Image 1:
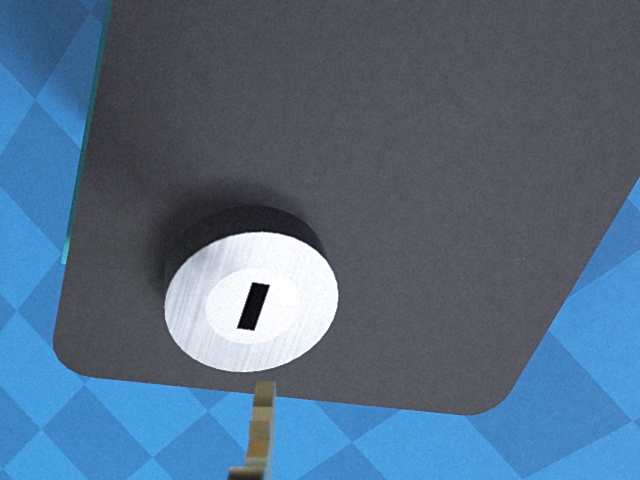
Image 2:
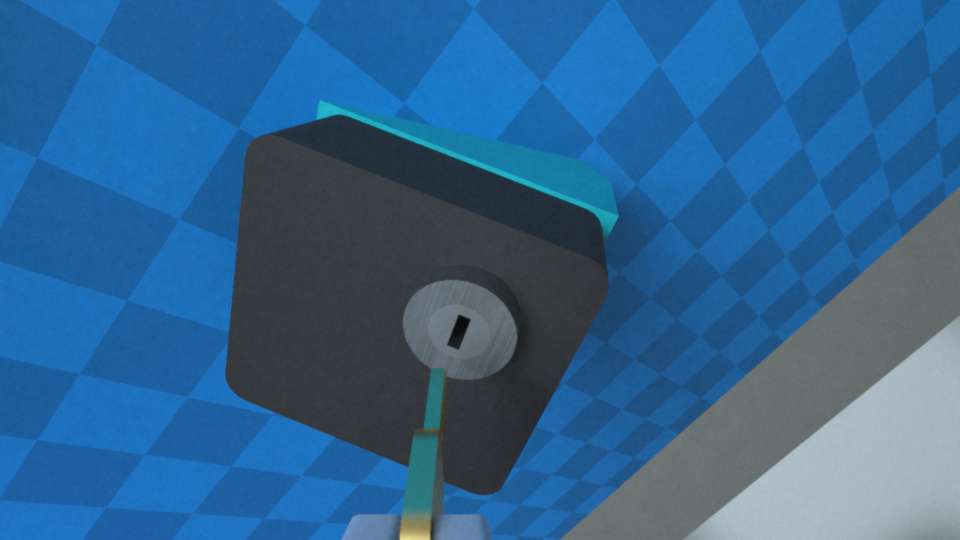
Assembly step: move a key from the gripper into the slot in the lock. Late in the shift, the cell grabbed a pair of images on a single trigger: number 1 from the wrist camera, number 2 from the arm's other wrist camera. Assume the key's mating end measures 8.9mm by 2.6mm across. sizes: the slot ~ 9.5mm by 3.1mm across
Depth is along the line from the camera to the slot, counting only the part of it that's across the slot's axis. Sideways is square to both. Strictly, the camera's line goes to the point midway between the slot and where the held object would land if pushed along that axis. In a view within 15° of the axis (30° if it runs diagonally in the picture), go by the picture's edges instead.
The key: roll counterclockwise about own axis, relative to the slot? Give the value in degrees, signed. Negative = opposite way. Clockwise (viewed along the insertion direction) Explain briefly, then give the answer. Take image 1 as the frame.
Across its leading end, its midline runs from (257, 388) to (275, 388)
Matched to the slot, that would run from (257, 386) to (275, 391)
So it's rolled about 18° counterclockwise
Answer: 18
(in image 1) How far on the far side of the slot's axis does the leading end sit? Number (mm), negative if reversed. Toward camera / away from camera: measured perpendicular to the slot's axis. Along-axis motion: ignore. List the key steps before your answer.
Image 1: leading end at (266, 388), slot at (253, 306)
Image 2: leading end at (440, 375), slot at (458, 332)
Let g be the gap along the axis, d the offset away from image 1's camera, and s the offset to the right in image 1
s ≈ -0.3 mm
In image 1 it looks 11.4 mm out along the axis: 0.62 g + 0.79 d = 11.4
In image 2 it looks 9.3 mm out along the axis: 0.58 g - 0.74 d + 0.35 s = 9.3
Solving: g = 17.3 mm, d = 0.9 mm
Answer: 0.9
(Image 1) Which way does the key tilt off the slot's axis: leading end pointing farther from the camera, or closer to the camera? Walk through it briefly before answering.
If it were straight, the key would be seen about 45° from end-on
It's seen about 41° from end-on
Its rear end leans 45 - 41 = 4° closer to the camera, so its leading end points farther from the camera
Answer: Farther
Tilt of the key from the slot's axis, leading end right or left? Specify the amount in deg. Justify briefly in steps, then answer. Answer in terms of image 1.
Leading end at (266, 388)
10 mm back along its center line: (260, 442)
If it were straight, that would be at (276, 445)
The difference has a component of 15.0 px left
At about 8.05 px/mm, that's 15.0 / 8.05 = 1.9 mm
Its rear end leans asin(1.9 / 10) = 11° that way, so its leading end points right
Answer: Right, 11°
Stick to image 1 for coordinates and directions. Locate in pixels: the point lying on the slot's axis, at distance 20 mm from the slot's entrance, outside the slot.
(270, 397)
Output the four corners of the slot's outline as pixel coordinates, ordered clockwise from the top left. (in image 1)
(251, 281), (271, 284), (254, 331), (235, 328)
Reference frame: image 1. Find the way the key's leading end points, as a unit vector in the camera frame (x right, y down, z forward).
[0.00, -0.48, 0.88]
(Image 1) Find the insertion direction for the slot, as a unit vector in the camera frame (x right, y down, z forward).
[-0.19, -0.53, 0.83]
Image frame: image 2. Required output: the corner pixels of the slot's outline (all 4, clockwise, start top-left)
(458, 313), (471, 319), (459, 350), (446, 345)
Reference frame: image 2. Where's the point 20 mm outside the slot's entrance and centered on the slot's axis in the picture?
(435, 386)
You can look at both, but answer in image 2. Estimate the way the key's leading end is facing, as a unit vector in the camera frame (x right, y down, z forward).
[0.00, -0.48, 0.88]
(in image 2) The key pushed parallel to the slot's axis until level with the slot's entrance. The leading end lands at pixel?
(459, 329)
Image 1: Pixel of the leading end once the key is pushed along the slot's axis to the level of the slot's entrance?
(252, 311)
